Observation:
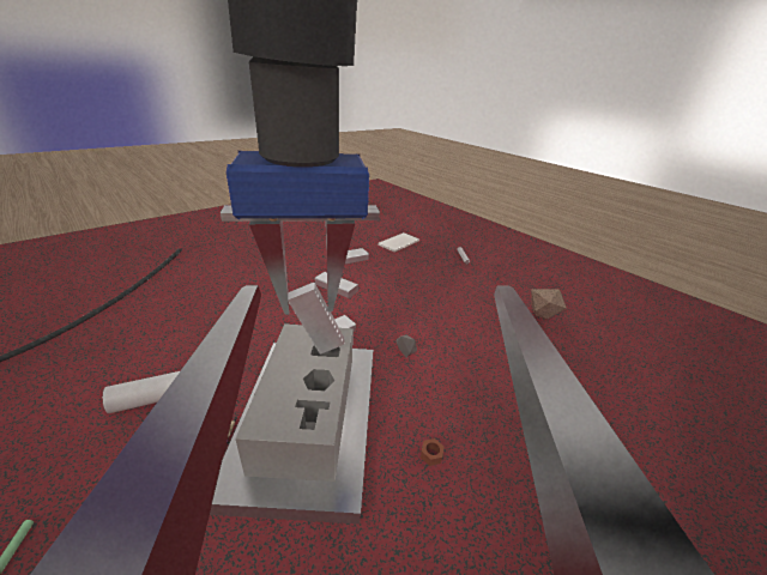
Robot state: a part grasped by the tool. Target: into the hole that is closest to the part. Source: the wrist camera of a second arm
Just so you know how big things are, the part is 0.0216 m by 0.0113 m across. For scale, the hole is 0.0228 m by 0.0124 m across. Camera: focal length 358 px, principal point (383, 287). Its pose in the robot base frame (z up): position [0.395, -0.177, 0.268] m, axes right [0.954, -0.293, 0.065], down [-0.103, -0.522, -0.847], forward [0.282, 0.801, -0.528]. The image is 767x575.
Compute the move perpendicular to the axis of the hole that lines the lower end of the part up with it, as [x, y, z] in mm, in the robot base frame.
[-4.7, 1.7, 0.0]
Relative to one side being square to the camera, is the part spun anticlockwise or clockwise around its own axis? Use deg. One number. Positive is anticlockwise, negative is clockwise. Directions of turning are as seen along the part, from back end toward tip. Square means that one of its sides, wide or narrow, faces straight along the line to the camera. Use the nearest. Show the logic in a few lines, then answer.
Across its tip, its midline runs from (319, 350) to (344, 340)
Square to the camera, that would run from (319, 352) to (343, 338)
So it's rolled about 15° clockwise
Answer: -15
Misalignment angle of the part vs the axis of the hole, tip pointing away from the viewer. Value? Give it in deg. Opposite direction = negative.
-4
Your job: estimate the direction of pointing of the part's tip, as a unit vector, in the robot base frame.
[0.38, -0.12, -0.92]
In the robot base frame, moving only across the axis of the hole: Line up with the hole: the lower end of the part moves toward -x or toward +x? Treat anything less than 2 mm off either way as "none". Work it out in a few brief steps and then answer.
Move to the right ≈ -5.0 mm, along [0.99, -0.16, 0.00]
Move away from the viewer ≈ 1.0 mm, along [0.16, 0.99, 0.00]
x: -5.0 × 0.99 + 1.0 × 0.16 = -4.8 mm
Answer: -x
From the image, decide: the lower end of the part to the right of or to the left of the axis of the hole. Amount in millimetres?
Right, 5.0 mm
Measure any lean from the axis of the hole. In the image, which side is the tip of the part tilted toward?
Right
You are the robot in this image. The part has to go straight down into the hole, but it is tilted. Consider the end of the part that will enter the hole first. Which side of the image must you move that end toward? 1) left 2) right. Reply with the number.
1
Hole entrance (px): (325, 351)
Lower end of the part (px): (331, 345)
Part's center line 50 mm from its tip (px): (303, 295)
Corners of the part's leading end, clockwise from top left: (319, 345), (343, 335), (344, 344), (319, 354)
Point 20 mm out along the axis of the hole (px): (325, 331)
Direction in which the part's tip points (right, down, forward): [0.34, 0.80, 0.49]
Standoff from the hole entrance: 7.1 mm
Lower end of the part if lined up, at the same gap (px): (325, 344)
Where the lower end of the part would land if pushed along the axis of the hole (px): (331, 351)
